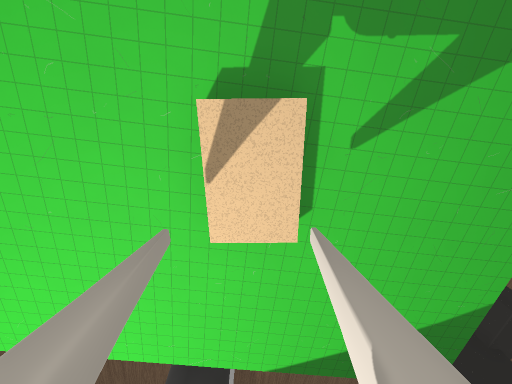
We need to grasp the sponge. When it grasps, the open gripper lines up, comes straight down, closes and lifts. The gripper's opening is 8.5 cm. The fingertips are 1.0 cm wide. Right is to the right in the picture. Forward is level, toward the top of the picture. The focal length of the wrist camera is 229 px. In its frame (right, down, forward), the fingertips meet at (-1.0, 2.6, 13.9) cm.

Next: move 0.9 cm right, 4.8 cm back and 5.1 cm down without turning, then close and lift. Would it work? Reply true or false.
false

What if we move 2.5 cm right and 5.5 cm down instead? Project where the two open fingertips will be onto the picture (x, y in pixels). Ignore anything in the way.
(222, 198) and (325, 197)

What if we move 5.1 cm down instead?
(191, 200) and (296, 199)

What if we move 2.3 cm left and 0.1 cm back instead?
(131, 236) and (271, 235)

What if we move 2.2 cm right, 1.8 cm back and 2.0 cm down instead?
(213, 242) and (332, 240)

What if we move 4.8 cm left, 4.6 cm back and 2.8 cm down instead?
(129, 265) and (236, 264)

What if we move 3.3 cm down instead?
(185, 210) and (300, 209)
